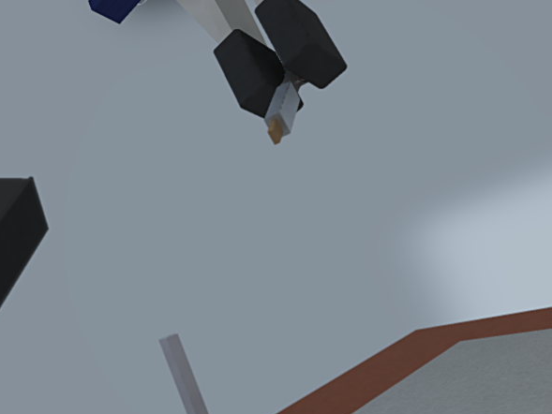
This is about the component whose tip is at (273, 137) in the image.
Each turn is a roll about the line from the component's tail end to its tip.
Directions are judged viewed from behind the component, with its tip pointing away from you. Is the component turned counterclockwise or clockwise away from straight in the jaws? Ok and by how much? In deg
counterclockwise, 16 degrees
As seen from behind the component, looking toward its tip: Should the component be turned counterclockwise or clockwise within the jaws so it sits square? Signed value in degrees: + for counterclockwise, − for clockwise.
-16
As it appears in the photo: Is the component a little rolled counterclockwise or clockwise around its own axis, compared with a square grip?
clockwise
